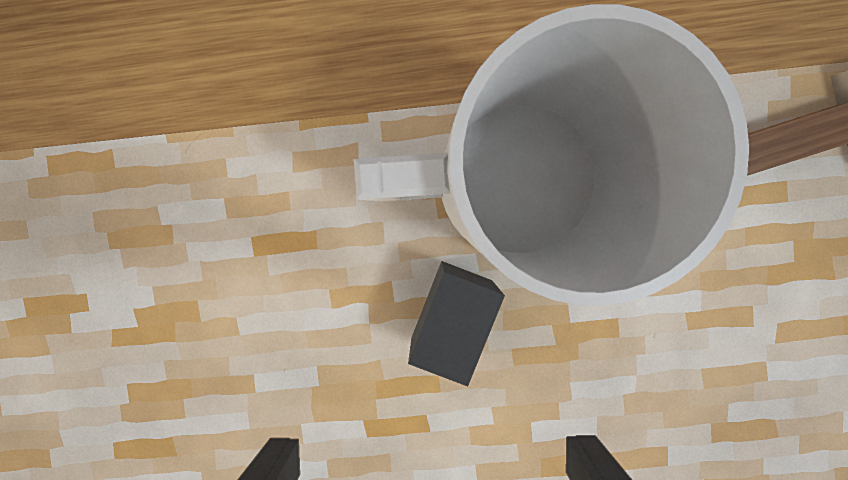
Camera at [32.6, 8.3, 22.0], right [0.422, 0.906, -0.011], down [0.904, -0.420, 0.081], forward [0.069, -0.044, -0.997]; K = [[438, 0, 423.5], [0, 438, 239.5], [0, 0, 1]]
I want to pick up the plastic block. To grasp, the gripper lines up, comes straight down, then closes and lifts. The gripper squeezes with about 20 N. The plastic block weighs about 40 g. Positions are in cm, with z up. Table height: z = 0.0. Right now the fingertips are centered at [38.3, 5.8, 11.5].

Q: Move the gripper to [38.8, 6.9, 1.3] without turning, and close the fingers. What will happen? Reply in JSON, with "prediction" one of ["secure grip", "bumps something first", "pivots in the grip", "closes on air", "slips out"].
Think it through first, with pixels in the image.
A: Open fingertips: [387, 333] and [524, 332]
Their height above the table: 1.3 cm
Way in: clear.
The fingers overlap it by 2.4 cm from their tips.
Width at the pads: 3.0 cm
Once gripped, the pads press on it about 10° from head-on.
Weight: about 40 g
Center of mass: [453, 318], 0.9 cm horizontally from the middle of where it's gripped
The pads can hold that.
Answer: {"prediction": "secure grip"}

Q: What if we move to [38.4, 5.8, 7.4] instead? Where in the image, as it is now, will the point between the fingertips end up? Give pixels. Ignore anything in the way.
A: [432, 388]

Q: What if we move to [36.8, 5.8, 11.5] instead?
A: [406, 400]
